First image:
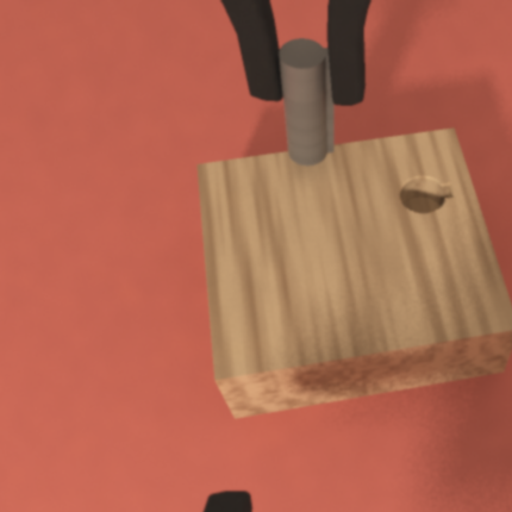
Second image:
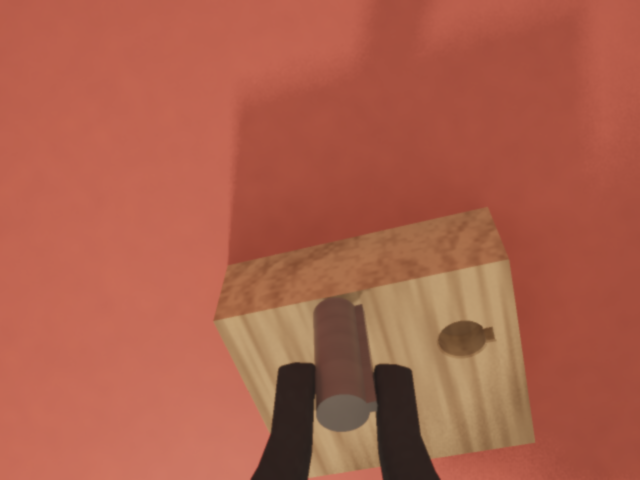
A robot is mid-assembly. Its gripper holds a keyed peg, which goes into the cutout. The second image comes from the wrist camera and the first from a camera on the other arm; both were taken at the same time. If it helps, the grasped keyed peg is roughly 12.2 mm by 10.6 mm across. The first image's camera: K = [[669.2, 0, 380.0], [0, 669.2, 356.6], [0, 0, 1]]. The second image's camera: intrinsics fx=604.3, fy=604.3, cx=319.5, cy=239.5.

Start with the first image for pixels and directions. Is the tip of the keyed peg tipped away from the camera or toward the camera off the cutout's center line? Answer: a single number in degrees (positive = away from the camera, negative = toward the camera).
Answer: -1

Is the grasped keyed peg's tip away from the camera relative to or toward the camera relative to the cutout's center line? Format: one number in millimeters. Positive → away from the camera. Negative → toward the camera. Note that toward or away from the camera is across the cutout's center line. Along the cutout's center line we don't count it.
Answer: 13.8

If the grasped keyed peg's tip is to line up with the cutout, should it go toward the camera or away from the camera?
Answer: Toward

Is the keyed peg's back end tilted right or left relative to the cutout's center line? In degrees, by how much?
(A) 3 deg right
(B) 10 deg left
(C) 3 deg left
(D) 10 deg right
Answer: A

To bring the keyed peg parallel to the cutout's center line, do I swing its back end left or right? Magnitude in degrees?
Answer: Left, 3 deg

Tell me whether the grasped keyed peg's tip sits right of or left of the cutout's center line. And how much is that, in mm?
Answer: Left, 30.3 mm

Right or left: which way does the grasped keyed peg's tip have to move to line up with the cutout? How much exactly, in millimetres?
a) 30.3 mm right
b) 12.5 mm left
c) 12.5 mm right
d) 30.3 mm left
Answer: a

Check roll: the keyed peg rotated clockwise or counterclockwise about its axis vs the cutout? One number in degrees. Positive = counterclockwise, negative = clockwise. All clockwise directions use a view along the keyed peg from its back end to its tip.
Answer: 0

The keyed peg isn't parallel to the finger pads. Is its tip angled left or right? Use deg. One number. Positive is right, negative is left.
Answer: -3
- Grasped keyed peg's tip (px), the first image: (307, 151)
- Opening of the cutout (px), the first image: (422, 194)
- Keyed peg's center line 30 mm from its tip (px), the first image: (302, 53)
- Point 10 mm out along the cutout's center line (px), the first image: (425, 167)
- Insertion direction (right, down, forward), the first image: [0.00, 0.46, 0.89]
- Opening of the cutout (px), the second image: (462, 339)
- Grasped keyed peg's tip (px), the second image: (335, 315)
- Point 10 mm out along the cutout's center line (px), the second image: (470, 369)
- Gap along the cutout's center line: 2.7 mm
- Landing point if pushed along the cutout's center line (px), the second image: (335, 307)
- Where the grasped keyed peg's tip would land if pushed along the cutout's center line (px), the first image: (308, 158)
